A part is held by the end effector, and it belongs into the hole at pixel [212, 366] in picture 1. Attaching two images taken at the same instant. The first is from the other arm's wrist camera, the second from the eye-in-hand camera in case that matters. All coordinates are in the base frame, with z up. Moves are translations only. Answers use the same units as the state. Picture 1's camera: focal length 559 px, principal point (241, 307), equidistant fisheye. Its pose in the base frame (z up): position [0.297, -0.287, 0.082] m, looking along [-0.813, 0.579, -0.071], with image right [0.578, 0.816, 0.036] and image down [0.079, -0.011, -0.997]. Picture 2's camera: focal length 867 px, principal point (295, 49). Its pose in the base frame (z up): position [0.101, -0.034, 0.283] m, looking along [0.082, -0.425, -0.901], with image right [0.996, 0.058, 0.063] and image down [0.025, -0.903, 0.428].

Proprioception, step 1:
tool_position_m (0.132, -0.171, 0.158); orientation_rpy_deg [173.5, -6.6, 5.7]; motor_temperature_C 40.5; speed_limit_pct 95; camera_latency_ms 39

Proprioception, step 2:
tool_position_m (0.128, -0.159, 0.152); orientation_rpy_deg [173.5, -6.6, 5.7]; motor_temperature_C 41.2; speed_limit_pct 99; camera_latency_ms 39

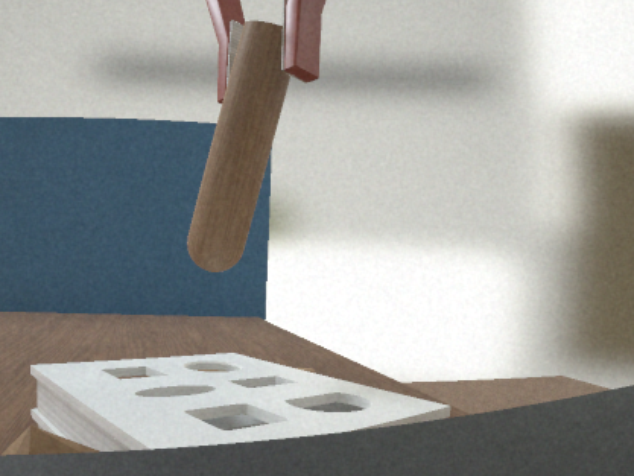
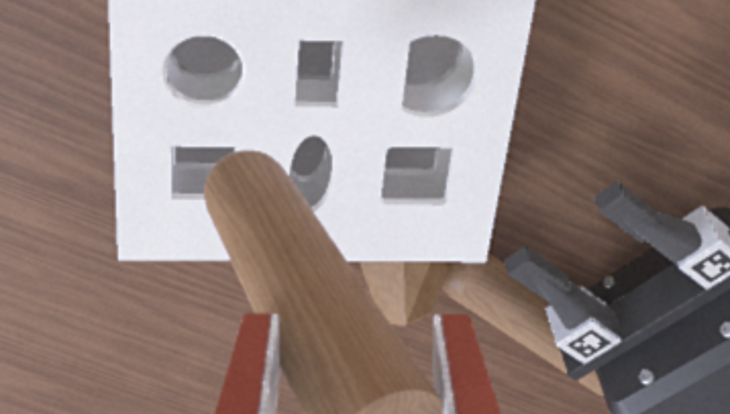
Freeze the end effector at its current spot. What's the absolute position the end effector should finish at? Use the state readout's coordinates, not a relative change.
(0.128, -0.159, 0.152)
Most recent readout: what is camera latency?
39 ms
